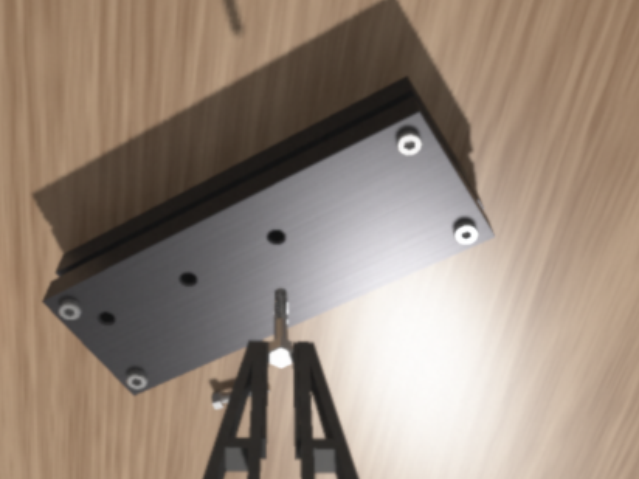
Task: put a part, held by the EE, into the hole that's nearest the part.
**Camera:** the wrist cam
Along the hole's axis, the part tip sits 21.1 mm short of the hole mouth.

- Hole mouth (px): x=276, y=237
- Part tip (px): x=280, y=292
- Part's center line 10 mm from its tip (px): x=280, y=325
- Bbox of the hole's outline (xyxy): [268, 230, 284, 243]
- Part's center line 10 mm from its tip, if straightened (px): x=280, y=327
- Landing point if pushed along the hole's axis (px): x=282, y=231
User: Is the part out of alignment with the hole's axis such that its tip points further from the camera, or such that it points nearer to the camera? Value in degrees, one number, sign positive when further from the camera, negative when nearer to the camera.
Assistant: 3
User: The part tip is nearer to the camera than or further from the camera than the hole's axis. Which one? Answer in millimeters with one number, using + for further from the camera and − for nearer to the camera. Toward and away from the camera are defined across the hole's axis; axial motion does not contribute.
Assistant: -2
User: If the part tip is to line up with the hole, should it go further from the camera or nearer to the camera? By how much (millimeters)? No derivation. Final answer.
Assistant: Further, 2 mm
